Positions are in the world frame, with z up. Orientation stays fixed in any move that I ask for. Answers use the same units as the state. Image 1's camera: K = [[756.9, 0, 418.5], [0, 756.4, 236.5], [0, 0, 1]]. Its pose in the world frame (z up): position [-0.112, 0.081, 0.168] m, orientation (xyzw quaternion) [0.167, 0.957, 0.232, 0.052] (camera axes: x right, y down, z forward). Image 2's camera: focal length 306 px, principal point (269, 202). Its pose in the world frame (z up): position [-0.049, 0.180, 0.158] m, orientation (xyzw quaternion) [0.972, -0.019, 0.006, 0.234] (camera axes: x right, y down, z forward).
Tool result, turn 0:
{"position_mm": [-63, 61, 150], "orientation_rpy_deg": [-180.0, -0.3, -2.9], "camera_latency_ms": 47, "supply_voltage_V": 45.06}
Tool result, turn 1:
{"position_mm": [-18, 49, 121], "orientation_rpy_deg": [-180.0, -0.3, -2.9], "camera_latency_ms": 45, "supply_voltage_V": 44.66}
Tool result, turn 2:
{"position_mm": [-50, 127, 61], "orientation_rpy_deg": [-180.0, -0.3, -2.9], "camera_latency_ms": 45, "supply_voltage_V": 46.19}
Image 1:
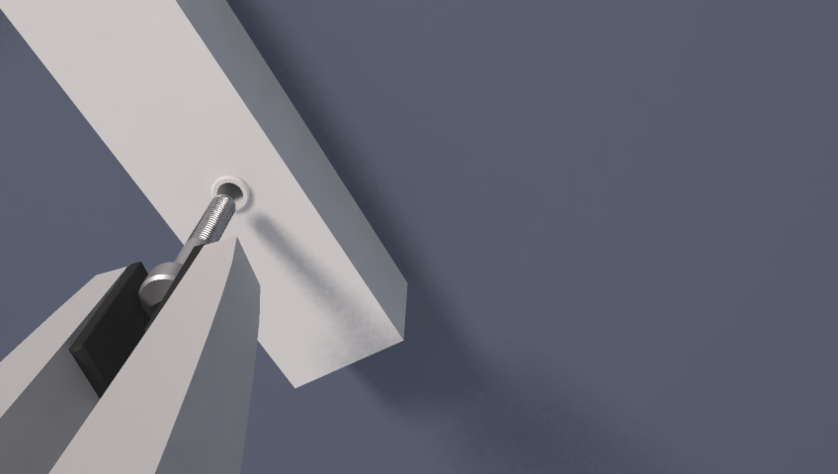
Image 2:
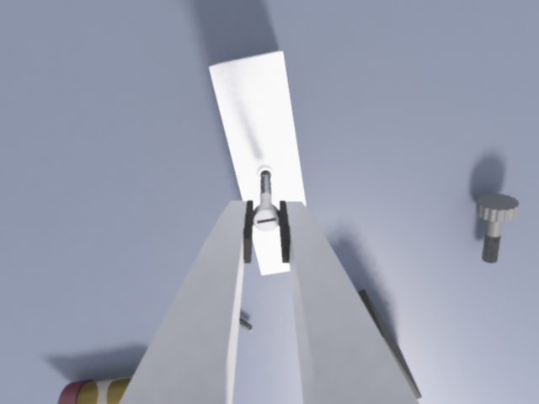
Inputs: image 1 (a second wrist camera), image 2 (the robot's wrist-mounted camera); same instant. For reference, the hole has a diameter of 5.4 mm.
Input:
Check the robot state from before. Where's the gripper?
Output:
[-50, 127, 61]
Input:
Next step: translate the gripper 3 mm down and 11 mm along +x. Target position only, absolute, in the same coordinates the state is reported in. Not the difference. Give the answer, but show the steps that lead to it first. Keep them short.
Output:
Now at [-50, 127, 61]
Move by [11, 0, -3]
x: -50 + 11 = -39
y: 127 + 0 = 127
z: 61 - 3 = 58
Answer: [-39, 127, 58]
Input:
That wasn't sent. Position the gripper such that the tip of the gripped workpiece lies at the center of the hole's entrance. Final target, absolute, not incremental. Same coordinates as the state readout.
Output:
[-50, 127, 56]
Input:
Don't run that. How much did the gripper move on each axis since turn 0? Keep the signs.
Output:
[13, 66, -89]
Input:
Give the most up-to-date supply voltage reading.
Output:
46.19 V
